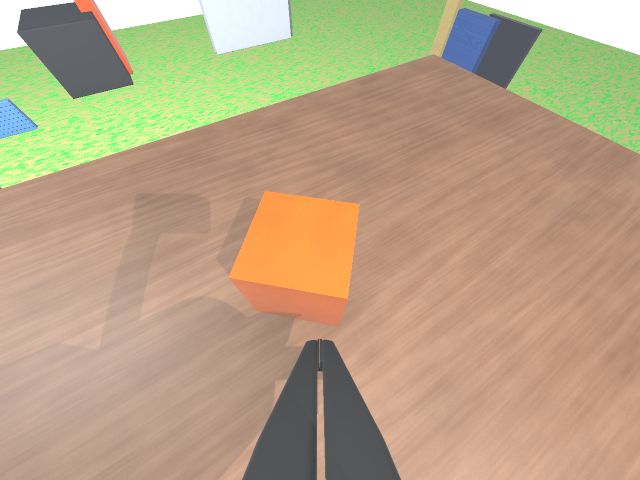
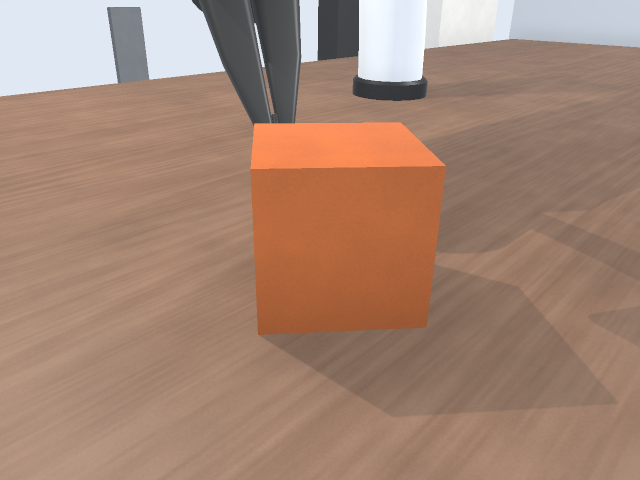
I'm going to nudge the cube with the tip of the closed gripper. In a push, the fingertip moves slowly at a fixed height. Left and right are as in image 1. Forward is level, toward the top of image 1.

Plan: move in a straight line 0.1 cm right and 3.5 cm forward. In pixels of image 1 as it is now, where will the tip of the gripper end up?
(322, 277)

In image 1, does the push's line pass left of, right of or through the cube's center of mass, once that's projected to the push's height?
Right of it

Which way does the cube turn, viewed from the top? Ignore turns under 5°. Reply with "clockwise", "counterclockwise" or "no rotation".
counterclockwise

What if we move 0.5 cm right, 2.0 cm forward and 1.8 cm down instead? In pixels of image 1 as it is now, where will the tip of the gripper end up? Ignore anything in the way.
(327, 313)

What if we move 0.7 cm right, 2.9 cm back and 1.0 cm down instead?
(334, 414)
